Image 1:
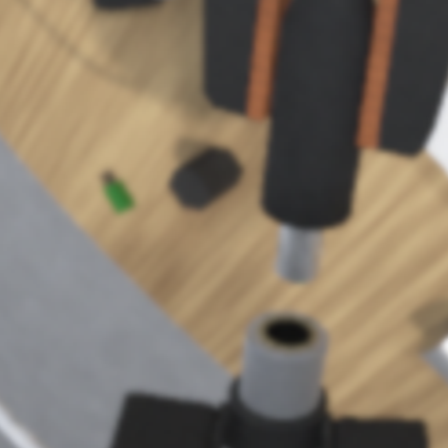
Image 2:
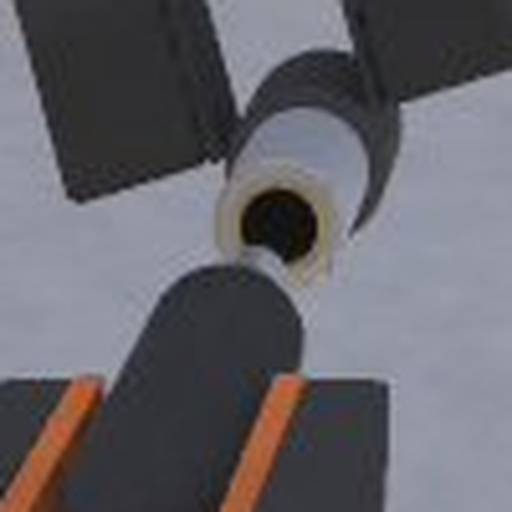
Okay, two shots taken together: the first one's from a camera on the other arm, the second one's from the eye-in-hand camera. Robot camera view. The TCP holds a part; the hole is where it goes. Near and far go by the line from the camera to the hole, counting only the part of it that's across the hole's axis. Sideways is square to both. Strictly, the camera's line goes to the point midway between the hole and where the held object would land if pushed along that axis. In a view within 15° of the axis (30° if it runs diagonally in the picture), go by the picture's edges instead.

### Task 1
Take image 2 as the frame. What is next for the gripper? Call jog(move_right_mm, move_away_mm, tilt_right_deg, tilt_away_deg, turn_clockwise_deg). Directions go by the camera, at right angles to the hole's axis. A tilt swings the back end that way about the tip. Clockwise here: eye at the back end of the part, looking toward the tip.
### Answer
jog(0.0, 0.1, 0, 0, 0)
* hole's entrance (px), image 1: (288, 332)
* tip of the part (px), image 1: (296, 275)
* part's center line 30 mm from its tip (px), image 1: (325, 70)
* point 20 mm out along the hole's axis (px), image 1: (304, 215)
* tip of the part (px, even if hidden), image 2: (254, 278)
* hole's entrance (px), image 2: (278, 226)
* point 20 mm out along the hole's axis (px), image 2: (229, 334)
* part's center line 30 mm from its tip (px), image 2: (166, 471)
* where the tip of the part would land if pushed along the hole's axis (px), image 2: (278, 225)
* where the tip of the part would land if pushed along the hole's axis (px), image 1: (287, 333)
